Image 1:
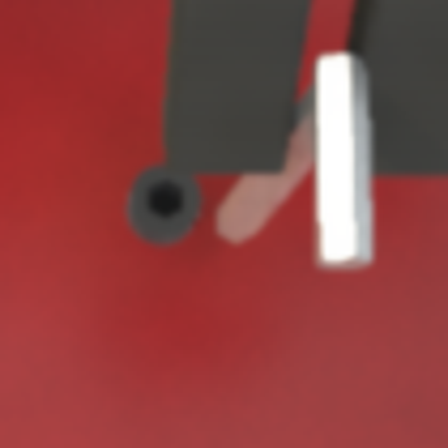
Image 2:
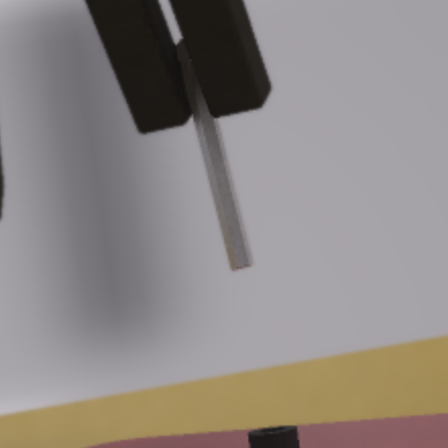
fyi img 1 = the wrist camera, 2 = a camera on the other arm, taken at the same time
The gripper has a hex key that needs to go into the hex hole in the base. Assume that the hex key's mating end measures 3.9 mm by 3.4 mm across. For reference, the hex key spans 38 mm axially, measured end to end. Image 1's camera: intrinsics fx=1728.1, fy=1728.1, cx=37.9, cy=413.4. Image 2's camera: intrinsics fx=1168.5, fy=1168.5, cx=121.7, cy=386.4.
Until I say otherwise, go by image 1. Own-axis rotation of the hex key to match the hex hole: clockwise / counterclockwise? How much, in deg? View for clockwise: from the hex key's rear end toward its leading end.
Hard to tell from this view: somewhere between 12° clockwise and 16° counterclockwise. I'd look again from closer, or from another side.

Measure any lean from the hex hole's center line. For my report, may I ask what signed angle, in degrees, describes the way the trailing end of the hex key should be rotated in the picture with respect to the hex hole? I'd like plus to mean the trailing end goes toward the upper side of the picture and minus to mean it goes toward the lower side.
-3°

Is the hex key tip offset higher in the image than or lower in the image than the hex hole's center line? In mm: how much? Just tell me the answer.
8 mm lower

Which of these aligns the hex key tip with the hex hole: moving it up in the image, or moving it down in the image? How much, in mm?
8 mm up

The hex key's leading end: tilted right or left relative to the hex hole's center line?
Left

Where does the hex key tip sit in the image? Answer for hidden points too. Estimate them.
(235, 223)

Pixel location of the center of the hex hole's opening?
(165, 198)

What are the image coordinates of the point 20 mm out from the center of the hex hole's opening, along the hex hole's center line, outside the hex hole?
(180, 149)

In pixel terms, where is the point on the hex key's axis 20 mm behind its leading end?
(287, 157)

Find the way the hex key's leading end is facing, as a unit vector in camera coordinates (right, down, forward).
[-0.09, 0.15, 0.98]

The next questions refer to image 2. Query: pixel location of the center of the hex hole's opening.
(272, 429)

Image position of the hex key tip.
(242, 268)

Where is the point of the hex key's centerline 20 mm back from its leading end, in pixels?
(212, 148)

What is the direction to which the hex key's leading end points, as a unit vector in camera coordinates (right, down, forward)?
[0.25, 0.97, 0.07]

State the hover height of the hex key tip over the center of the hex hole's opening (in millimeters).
26

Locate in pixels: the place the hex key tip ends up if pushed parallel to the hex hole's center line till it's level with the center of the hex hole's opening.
(264, 423)

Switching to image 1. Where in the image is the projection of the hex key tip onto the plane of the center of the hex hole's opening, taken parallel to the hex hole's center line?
(208, 276)
